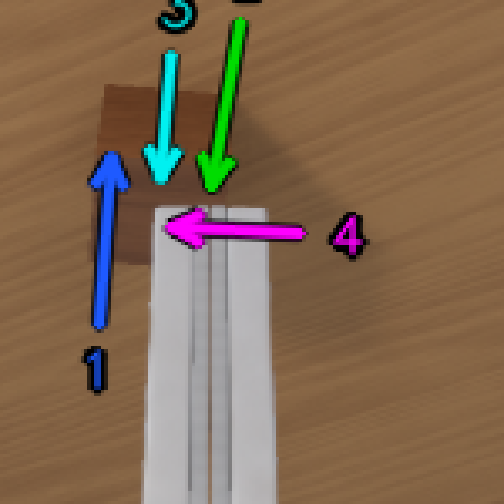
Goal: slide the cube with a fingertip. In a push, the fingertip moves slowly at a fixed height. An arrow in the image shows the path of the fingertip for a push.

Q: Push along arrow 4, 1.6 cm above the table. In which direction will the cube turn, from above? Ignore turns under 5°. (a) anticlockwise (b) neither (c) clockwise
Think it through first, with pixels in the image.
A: The push goes from [299, 233] to [172, 227].
In the image, it goes mostly left.
The center of mass is at [160, 176]. Projected to the push's height, it's at [159, 184].
The push's line passes below the center of mass.
Pushing left, below the center of mass, turns it clockwise.
Answer: c
